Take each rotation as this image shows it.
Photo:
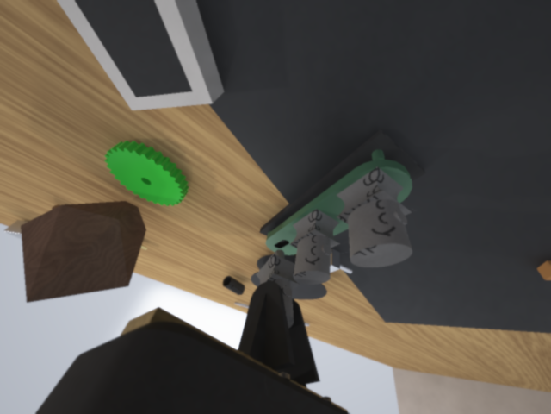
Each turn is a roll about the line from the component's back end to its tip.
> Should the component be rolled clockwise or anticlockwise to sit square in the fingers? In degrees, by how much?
Clockwise, 23.6 deg
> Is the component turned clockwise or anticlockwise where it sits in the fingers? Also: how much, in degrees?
Anticlockwise, 23.6 deg
